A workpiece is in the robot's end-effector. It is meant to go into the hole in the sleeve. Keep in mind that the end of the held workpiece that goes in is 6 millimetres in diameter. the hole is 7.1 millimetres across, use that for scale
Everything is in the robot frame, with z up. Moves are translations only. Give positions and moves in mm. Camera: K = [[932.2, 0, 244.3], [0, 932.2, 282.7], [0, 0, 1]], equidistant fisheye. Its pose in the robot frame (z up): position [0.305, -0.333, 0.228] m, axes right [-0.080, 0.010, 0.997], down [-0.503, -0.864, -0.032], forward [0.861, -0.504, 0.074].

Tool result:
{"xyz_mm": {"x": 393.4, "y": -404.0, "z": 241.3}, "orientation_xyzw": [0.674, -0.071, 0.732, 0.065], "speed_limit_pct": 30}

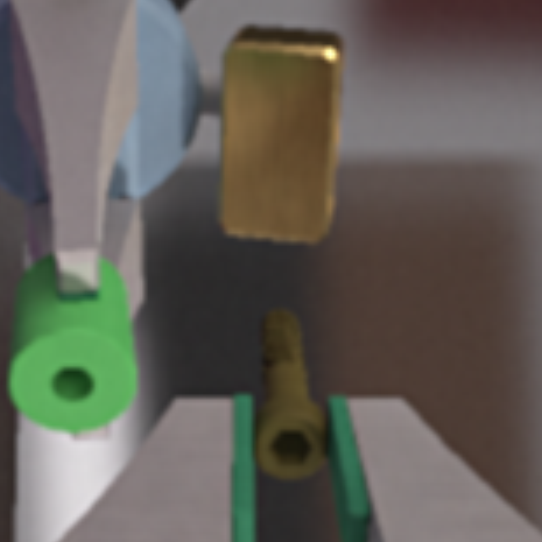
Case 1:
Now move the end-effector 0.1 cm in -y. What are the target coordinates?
{"x": 393.4, "y": -405.0, "z": 241.3}
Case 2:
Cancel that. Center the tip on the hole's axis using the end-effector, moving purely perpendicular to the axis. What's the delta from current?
{"x": -2.8, "y": -11.1, "z": -32.8}
